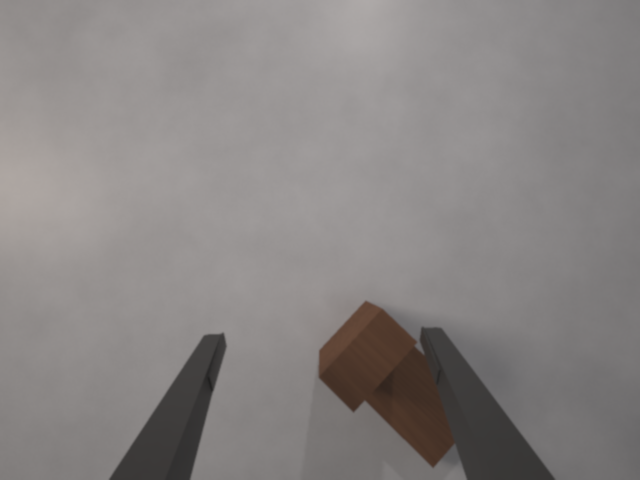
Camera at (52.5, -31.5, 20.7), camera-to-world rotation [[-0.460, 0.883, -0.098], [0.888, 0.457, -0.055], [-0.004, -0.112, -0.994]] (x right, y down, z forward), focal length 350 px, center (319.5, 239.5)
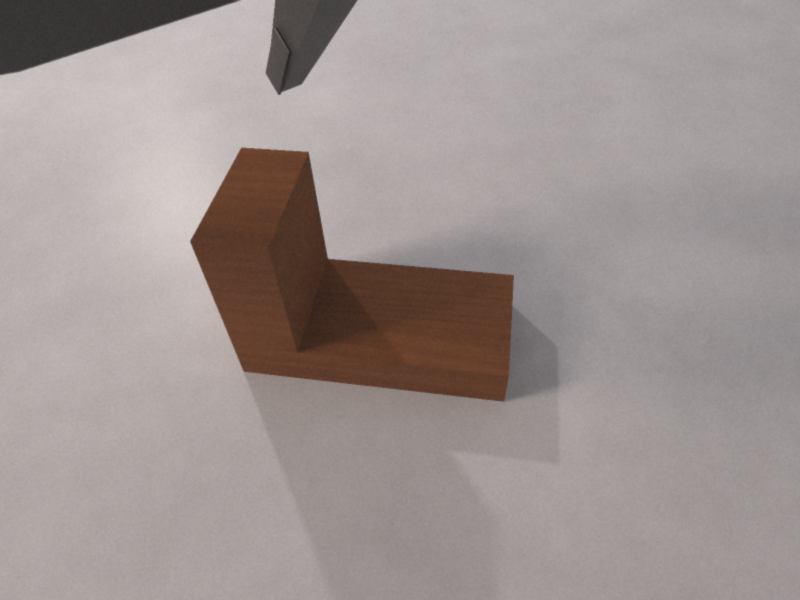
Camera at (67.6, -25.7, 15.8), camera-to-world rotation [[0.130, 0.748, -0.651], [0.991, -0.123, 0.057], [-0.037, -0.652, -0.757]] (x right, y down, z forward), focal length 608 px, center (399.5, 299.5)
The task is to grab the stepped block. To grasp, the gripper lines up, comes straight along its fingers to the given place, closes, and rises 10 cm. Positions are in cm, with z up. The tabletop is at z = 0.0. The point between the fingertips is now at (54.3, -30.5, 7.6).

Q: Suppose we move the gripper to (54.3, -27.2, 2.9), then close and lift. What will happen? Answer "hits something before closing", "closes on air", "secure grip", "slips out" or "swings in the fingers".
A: secure grip
